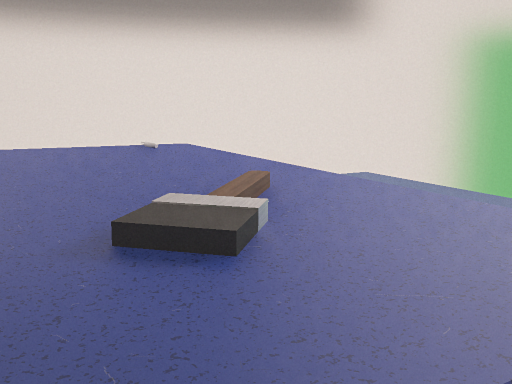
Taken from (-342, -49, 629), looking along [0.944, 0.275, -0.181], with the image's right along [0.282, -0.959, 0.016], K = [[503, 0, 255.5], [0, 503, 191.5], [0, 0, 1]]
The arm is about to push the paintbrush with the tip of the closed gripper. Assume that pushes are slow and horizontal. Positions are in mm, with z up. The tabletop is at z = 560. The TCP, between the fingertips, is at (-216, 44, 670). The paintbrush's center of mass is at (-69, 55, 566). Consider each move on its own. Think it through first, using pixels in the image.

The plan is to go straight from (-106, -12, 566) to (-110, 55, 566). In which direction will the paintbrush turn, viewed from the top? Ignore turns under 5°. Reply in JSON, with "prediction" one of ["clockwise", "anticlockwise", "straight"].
Center of mass: (217, 207)
Path: (318, 233) to (187, 223)
Looking along the push, its line passes 41 mm left of the center of mass.
Pushing on the left turns it clockwise.
Answer: {"prediction": "clockwise"}

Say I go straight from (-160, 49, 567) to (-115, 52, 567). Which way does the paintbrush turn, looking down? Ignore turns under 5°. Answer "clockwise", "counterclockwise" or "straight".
Center of mass: (217, 207)
Path: (152, 249) to (190, 223)
The line of the push goes through the center of mass.
That leaves almost no lever to turn it.
Answer: straight

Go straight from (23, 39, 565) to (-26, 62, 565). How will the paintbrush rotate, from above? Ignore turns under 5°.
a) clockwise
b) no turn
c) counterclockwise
Center of mass: (217, 207)
Path: (279, 185) to (229, 195)
Looking along the push, its line passes 25 mm right of the center of mass.
Pushing on the right turns it counterclockwise.
Answer: c

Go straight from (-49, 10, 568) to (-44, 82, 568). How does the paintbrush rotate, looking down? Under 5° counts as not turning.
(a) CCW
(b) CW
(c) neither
Center of mass: (217, 207)
Path: (297, 203) to (192, 193)
Looking along the push, its line passes 23 mm right of the center of mass.
Pushing on the right turns it counterclockwise.
Answer: a

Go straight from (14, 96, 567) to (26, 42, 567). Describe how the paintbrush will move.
Center of mass: (217, 207)
Path: (204, 180) to (276, 182)
Looking along the push, its line passes 90 mm left of the center of mass.
Pushing on the left turns it clockwise.
Answer: It slides, and turns clockwise by about 20° (seen from above).

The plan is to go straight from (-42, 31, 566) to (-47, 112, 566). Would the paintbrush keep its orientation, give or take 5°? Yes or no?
Center of mass: (217, 207)
Path: (267, 202) to (148, 195)
Looking along the push, its line passes 25 mm right of the center of mass.
Pushing on the right turns it counterclockwise.
Answer: No
